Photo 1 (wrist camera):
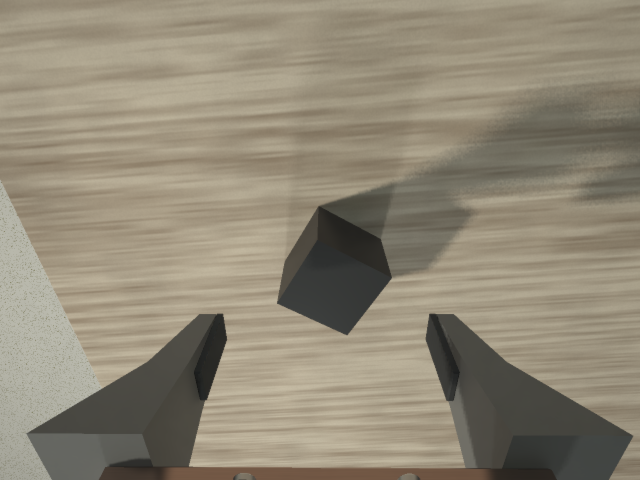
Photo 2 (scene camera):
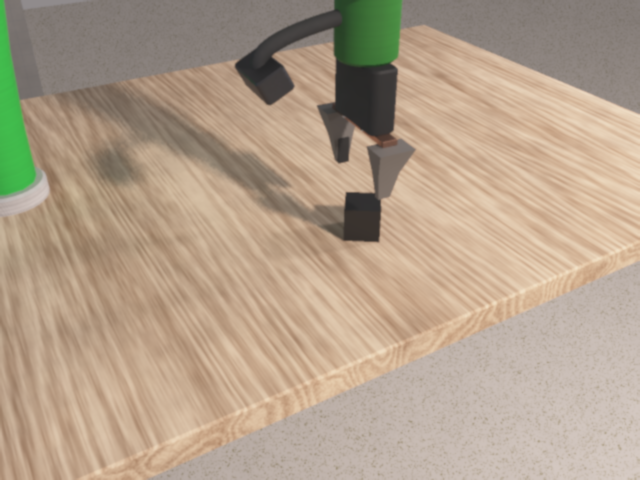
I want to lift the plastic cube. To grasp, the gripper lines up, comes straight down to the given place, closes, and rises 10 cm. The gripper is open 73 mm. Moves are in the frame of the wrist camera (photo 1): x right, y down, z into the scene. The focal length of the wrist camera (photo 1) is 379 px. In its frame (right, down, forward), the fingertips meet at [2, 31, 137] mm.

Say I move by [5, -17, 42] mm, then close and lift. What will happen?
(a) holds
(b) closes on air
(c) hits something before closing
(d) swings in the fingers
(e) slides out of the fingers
a

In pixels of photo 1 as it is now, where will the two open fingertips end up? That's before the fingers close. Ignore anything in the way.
[257, 269] and [411, 268]

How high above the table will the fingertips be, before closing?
21 mm

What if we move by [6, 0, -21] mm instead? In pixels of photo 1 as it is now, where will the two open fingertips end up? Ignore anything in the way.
[229, 341] and [466, 341]

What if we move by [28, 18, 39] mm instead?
[305, 345] and [463, 346]

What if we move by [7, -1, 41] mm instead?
[262, 303] and [418, 303]

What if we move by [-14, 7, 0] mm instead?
[185, 346] and [386, 346]

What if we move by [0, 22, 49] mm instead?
[250, 349] and [398, 349]

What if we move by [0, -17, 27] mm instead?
[240, 273] and [409, 273]
